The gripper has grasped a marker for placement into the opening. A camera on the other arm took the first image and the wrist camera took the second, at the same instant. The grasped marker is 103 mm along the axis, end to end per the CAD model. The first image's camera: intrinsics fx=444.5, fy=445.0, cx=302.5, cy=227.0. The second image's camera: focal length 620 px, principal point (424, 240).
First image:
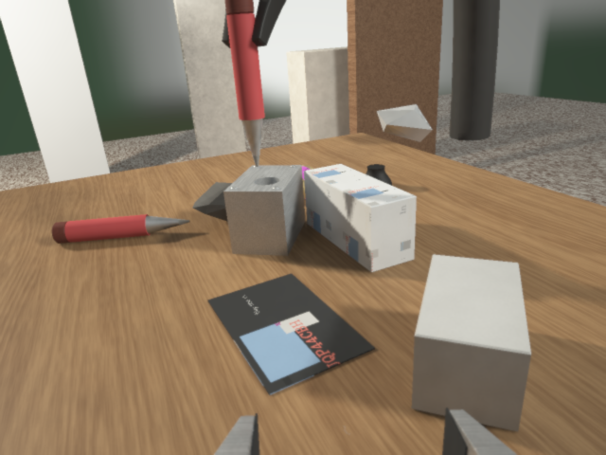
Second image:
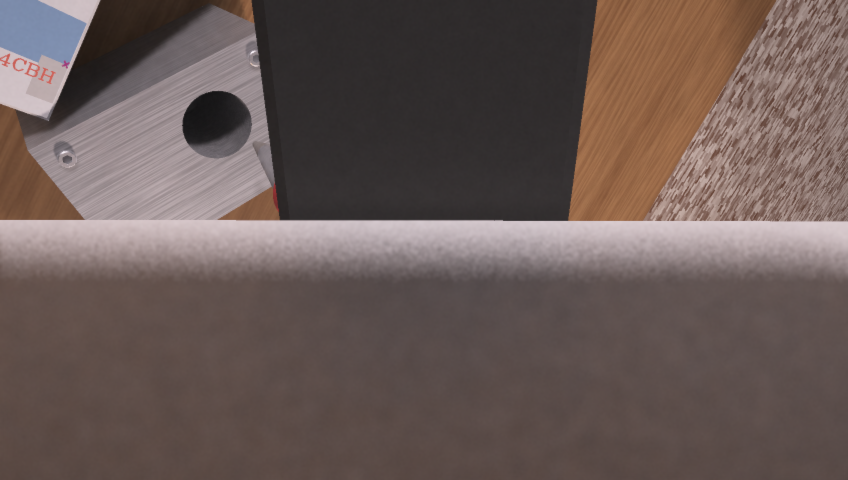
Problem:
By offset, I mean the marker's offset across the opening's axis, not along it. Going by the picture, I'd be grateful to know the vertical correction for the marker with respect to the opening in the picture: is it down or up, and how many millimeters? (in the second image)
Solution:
Up, 2.7 mm

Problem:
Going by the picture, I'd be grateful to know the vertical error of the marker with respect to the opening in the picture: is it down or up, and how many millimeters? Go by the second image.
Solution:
Down, 2.7 mm

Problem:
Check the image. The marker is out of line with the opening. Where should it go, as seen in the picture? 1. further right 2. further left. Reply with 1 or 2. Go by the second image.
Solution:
2

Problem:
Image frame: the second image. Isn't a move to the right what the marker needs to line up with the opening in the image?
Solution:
No

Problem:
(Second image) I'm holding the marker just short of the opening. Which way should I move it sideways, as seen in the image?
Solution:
Left.
